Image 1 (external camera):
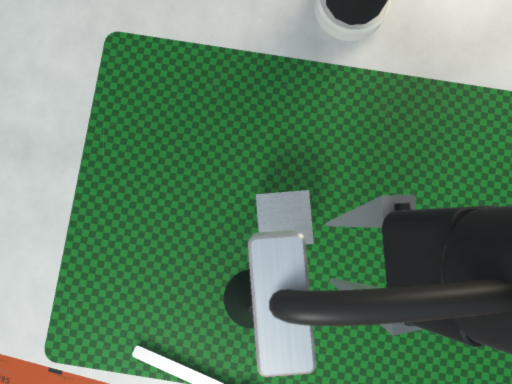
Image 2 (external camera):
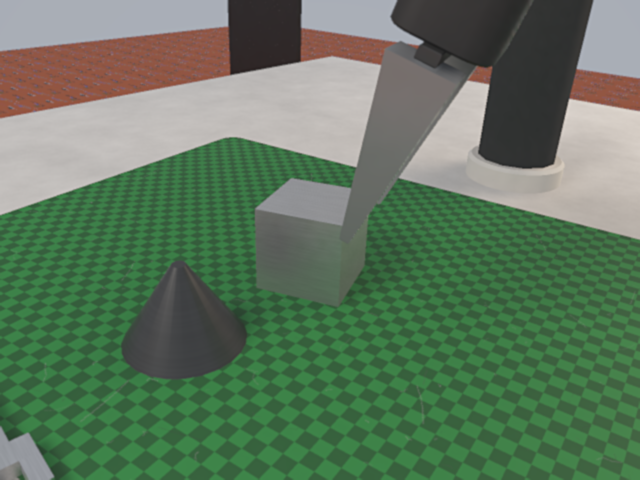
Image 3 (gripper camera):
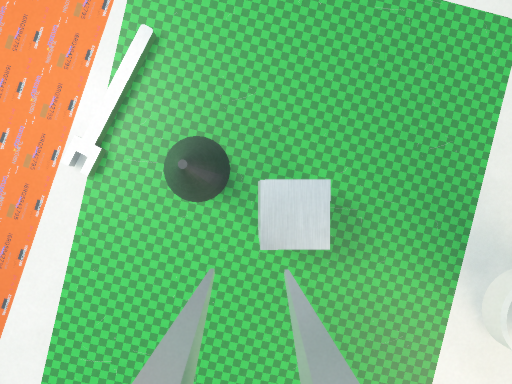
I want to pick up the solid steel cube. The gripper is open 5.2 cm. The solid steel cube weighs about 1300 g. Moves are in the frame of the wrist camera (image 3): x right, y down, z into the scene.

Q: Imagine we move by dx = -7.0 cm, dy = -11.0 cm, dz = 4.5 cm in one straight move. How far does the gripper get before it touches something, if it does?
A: About 2.7 cm

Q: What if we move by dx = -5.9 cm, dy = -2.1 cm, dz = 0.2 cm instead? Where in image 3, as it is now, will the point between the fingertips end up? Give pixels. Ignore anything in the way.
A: (171, 242)

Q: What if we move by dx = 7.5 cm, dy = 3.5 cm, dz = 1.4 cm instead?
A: (342, 307)

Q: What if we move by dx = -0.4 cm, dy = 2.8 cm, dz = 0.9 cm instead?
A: (245, 302)

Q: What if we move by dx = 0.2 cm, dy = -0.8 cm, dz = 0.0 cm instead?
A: (252, 260)
